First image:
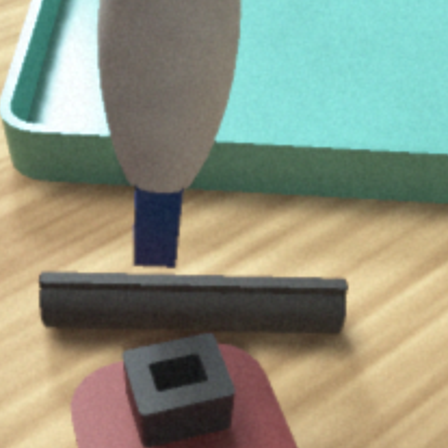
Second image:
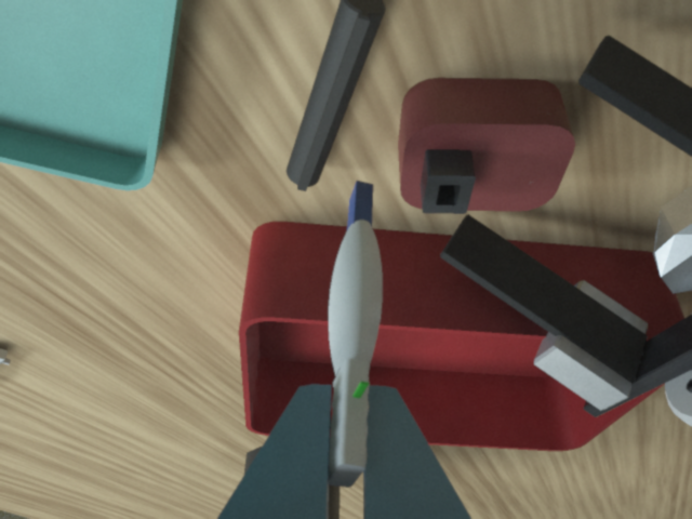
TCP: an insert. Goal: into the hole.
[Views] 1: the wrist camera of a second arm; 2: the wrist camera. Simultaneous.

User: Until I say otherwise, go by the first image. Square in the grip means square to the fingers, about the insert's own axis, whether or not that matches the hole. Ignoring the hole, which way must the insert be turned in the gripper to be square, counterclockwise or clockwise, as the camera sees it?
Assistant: It must be turned counterclockwise in the gripper.
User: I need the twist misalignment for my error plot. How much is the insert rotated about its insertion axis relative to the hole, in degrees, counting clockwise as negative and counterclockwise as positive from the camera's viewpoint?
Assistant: -14°
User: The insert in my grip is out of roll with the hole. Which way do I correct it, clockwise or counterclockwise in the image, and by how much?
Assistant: Counterclockwise, by 14°.
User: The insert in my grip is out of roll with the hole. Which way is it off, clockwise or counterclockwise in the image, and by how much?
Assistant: Clockwise, by 14°.
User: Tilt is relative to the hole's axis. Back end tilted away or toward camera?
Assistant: away
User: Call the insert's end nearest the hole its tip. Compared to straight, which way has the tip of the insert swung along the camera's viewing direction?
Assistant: Toward the camera
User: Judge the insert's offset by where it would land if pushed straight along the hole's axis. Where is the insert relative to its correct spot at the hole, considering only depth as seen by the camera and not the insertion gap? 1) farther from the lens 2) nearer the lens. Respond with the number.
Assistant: 1
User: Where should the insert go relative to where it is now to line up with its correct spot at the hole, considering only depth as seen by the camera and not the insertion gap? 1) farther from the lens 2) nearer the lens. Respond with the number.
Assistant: 2
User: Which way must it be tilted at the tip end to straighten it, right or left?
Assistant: right
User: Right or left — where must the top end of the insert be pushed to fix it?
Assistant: It must be pushed to the left.
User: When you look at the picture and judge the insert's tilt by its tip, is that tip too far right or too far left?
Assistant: The tip is too far left.
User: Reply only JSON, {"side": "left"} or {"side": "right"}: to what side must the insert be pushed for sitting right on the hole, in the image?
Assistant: {"side": "right"}
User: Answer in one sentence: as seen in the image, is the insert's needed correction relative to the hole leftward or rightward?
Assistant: Its needed correction is rightward.
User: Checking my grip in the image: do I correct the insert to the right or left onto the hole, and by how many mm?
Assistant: Right, 4 mm
